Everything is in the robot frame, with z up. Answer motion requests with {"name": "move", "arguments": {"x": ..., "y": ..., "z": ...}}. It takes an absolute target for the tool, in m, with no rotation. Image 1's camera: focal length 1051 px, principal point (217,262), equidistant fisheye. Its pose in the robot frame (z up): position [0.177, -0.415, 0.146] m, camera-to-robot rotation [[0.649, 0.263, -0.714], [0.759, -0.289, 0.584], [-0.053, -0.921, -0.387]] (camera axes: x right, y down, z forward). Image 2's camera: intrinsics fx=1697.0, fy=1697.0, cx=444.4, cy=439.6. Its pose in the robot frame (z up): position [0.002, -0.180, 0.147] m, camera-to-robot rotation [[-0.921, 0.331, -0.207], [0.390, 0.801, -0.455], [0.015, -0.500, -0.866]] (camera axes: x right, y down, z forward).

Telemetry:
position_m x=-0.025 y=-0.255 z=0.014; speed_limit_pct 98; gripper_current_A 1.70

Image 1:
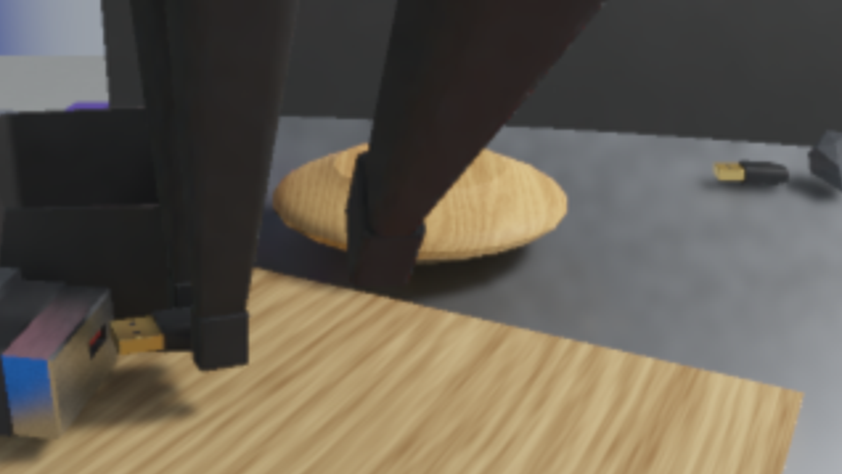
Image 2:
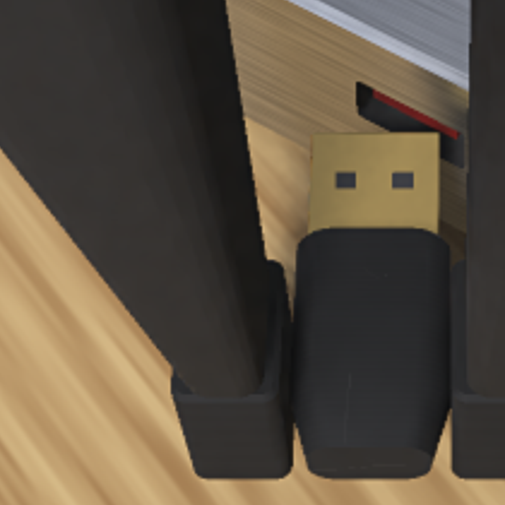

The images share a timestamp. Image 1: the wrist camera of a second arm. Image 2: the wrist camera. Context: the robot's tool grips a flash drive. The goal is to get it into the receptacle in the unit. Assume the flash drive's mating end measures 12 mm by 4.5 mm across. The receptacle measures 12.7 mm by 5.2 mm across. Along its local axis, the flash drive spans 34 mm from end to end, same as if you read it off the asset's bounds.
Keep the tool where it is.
{"name": "move", "arguments": {"x": -0.025, "y": -0.255, "z": 0.014}}
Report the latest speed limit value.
98%
